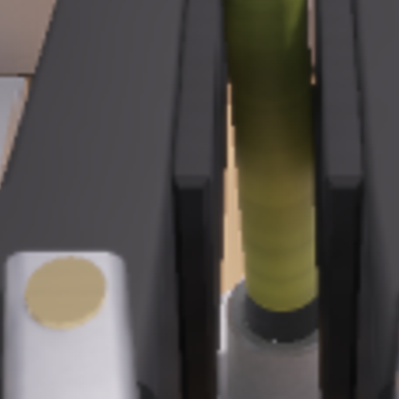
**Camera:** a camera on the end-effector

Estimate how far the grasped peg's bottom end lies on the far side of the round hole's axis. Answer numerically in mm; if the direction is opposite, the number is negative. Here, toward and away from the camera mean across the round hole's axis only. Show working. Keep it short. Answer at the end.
Tip at (283, 281), round hole at (283, 306)
Gap along the axis ≈ 2.2 mm
Pushed straight in, it lands at (283, 299)
Its miss has a component of 6.8 px further from the camera
Scale that way ≈ 9.13 px/mm
Offset = 6.8 / 9.13 = 0.7 mm
=> 0.7
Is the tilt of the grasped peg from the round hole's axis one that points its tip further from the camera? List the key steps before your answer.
Tip at (283, 281)
30 mm back along its center line: (266, 22)
If it were straight, that would be at (284, 12)
The difference has a component of 9.6 px nearer to the camera
At about 8.11 px/mm, that's 9.6 / 8.11 = 1.2 mm
Its top leans asin(1.2 / 30) = 2° that way, so its tip points further from the camera
=> yes
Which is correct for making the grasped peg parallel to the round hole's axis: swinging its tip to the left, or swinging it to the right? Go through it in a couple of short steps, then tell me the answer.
Tip at (283, 281)
30 mm back along its center line: (266, 22)
If it were straight, that would be at (284, 12)
The difference has a component of 17.5 px to the left
At about 12.57 px/mm, that's 17.5 / 12.57 = 1.4 mm
Its top leans asin(1.4 / 30) = 3° that way, so its tip points to the right
=> left
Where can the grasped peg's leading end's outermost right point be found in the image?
(321, 280)
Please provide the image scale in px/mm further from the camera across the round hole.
9.2
